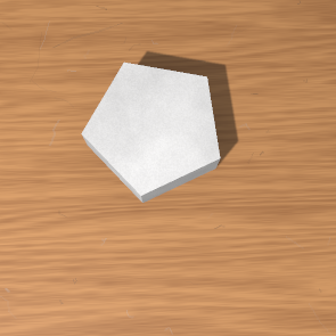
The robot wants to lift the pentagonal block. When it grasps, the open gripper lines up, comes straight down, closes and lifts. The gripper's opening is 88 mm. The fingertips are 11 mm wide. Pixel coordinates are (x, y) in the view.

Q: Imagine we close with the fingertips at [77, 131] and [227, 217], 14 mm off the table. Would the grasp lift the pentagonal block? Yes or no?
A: Yes
